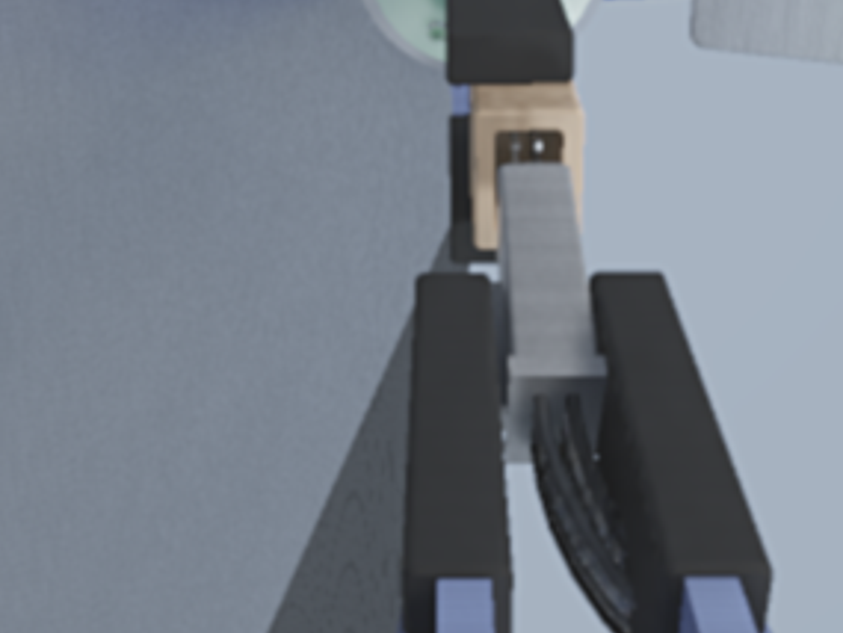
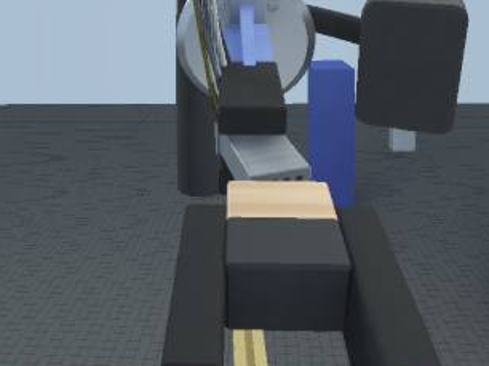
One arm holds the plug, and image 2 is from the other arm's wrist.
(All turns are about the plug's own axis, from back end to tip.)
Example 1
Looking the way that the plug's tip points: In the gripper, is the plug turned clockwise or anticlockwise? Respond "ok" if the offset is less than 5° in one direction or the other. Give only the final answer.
ok

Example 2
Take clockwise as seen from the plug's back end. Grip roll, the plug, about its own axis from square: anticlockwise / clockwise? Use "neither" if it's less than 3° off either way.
neither
